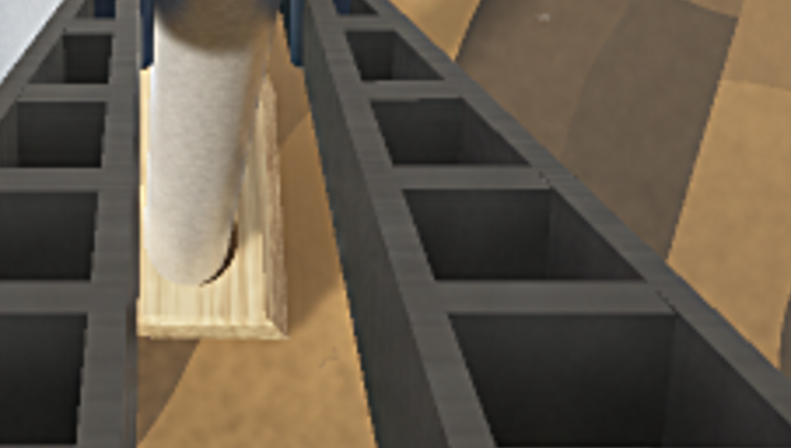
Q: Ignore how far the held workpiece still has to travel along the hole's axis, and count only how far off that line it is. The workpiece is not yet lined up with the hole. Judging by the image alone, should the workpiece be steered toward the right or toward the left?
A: Toward the right

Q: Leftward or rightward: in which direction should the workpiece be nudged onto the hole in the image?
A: Rightward

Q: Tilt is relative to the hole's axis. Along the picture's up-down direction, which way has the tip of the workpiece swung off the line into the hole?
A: Downward

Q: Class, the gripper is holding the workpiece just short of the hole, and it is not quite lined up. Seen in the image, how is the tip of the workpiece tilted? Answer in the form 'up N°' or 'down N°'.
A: down 8°

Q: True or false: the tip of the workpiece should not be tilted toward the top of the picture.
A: False

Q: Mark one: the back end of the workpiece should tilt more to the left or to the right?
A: left

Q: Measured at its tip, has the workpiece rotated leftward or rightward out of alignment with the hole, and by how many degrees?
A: Leftward, 12°

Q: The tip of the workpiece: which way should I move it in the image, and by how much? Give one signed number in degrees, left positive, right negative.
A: -12°

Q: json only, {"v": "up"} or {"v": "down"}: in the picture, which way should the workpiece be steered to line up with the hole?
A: {"v": "up"}

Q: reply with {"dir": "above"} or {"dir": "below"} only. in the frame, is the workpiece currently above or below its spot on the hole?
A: {"dir": "below"}

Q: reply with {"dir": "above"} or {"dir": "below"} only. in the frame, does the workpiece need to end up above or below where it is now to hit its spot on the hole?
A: {"dir": "above"}
